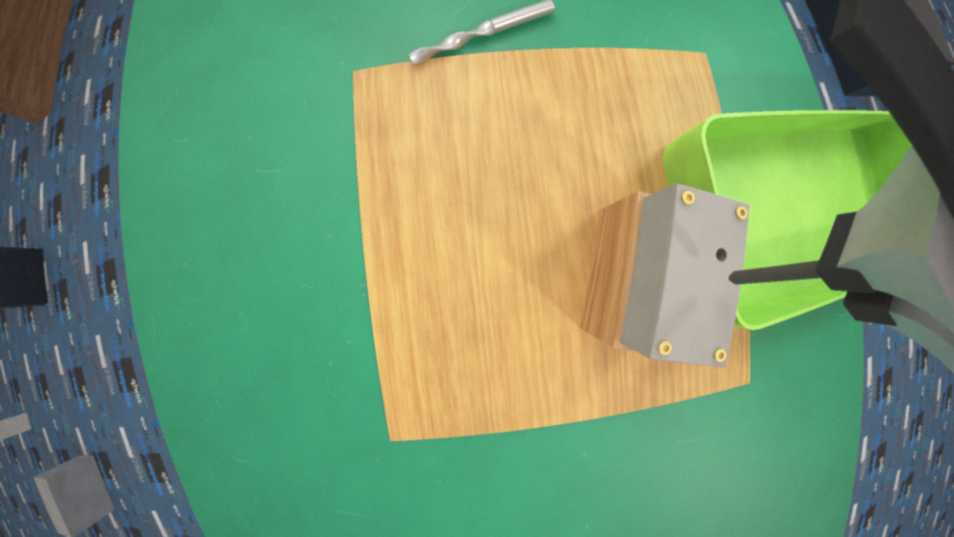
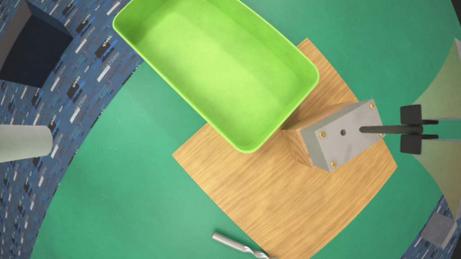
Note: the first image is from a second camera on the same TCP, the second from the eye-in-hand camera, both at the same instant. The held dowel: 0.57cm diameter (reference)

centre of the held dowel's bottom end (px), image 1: [731, 278]
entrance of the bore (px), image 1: [721, 254]
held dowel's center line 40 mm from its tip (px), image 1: [798, 271]
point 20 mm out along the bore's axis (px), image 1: [747, 253]
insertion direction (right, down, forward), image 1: [0.00, 0.00, 1.00]
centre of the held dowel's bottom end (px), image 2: [360, 129]
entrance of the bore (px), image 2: [343, 132]
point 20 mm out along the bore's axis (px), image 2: [355, 132]
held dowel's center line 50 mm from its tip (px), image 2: [396, 129]
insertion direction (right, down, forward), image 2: [0.00, 0.00, 1.00]
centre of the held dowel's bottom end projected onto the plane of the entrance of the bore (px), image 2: [352, 129]
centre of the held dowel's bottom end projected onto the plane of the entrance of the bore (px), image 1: [715, 277]
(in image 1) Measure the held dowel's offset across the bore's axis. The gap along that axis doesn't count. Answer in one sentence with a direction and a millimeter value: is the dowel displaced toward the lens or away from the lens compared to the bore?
It is displaced 3.8 mm toward the lens.
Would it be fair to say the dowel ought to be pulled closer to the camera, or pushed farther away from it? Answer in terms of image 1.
pushed
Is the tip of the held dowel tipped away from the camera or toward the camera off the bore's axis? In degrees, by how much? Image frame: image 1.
toward, 3.2°
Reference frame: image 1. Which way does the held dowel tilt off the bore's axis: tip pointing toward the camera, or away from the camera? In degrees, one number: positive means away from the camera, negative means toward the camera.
-3.2
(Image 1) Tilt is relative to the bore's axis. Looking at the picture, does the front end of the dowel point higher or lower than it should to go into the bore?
lower
